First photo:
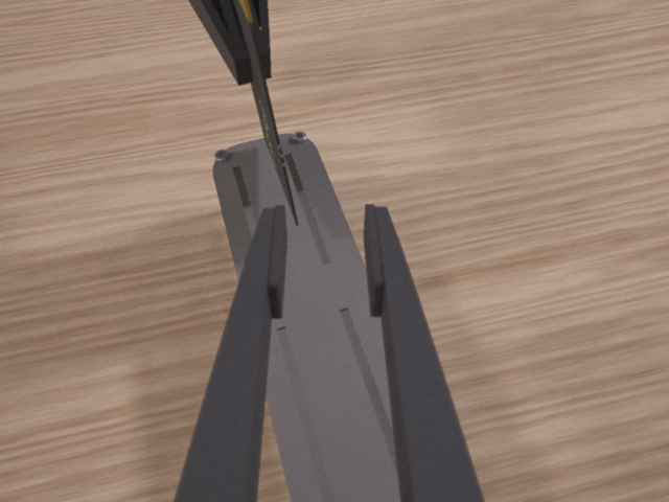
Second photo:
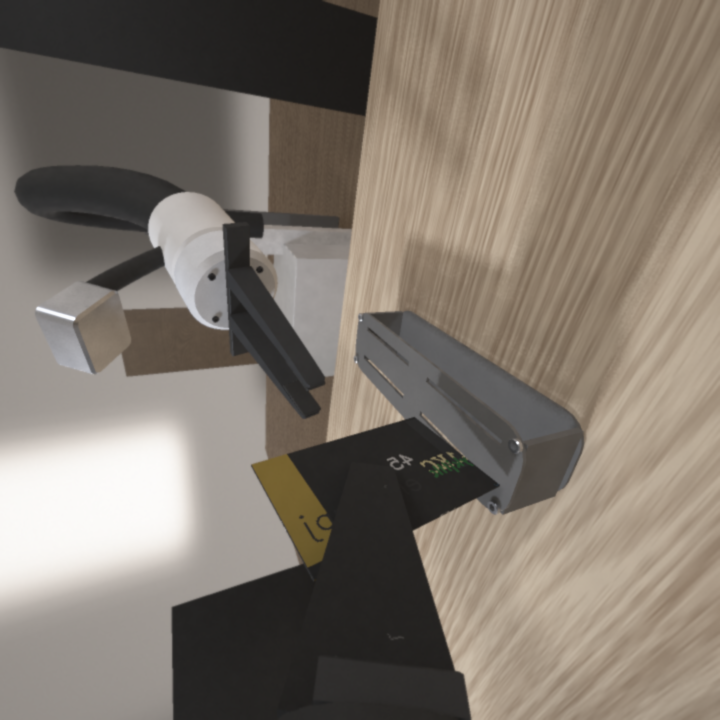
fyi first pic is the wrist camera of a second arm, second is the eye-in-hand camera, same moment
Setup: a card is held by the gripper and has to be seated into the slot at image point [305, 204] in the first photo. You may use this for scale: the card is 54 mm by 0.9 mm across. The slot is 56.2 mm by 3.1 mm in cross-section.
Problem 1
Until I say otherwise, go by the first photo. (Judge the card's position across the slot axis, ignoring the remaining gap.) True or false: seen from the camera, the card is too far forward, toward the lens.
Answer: False
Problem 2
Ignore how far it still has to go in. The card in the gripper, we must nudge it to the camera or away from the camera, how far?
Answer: To the camera, 8.5 mm.
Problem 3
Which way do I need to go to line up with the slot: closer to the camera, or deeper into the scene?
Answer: Closer to the camera.
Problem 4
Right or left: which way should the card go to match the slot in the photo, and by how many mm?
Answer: Right, 8.3 mm
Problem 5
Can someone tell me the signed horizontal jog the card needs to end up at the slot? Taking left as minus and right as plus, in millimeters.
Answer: +8.3 mm
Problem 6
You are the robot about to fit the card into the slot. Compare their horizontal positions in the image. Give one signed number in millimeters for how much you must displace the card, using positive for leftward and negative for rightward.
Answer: -8.3 mm
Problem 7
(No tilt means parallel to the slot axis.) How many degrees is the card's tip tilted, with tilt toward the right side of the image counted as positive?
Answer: 3°
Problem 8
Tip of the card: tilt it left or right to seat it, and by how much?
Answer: Left by 3°
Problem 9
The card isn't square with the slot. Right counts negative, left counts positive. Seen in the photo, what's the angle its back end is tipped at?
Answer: 3°
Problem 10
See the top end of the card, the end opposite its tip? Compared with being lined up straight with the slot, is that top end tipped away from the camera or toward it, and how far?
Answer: Away from the camera, 9 degrees.
